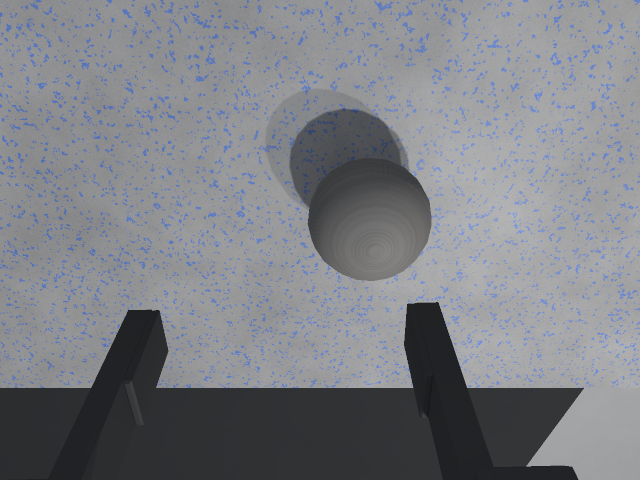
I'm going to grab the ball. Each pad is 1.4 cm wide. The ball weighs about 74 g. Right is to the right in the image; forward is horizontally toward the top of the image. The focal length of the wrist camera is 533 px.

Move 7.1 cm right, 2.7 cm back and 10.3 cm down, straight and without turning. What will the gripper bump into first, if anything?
The ball
